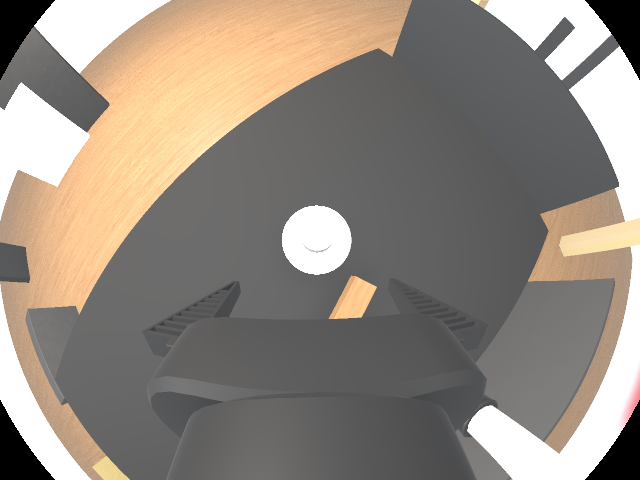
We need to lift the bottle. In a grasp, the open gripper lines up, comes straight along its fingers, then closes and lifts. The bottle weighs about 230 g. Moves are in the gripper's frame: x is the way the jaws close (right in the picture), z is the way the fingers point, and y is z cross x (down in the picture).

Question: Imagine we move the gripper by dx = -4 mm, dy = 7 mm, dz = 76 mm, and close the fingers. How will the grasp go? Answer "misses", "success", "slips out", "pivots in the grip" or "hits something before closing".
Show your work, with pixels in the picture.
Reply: Open fingertips: (259, 255) and (358, 253)
Their height above the table: 81 mm
Way in: clear.
The fingers overlap it by 23 mm from their tips.
Width at the pads: 59 mm
Once gripped, the pads press on it about 20° from head-on.
Weight: about 230 g
Center of mass: (316, 244)
The pads can hold that.
Answer: success

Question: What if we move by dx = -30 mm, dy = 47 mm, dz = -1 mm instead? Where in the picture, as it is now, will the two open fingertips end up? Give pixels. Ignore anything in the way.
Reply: (214, 338) and (339, 342)

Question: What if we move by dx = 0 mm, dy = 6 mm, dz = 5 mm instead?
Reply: (243, 291) and (385, 288)

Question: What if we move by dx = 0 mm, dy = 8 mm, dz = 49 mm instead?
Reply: (257, 267) and (369, 265)

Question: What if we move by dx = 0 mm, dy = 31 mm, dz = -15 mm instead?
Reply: (241, 338) and (388, 335)
